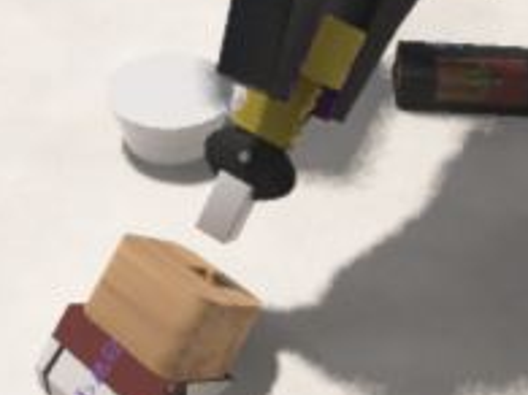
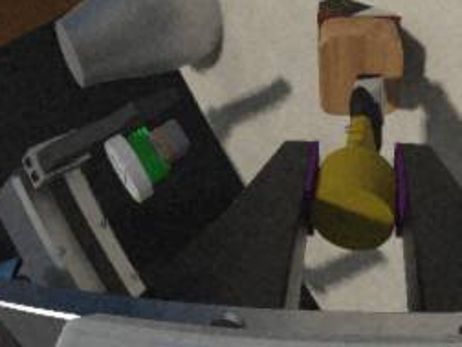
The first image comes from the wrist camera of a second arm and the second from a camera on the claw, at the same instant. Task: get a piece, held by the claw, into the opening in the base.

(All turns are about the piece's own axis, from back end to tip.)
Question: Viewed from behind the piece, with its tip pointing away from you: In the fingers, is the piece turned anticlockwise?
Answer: Yes
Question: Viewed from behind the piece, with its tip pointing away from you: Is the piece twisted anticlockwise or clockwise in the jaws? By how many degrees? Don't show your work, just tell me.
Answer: Anticlockwise, 13.4°
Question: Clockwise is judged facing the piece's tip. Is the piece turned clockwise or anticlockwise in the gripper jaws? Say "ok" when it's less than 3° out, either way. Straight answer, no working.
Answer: Clockwise
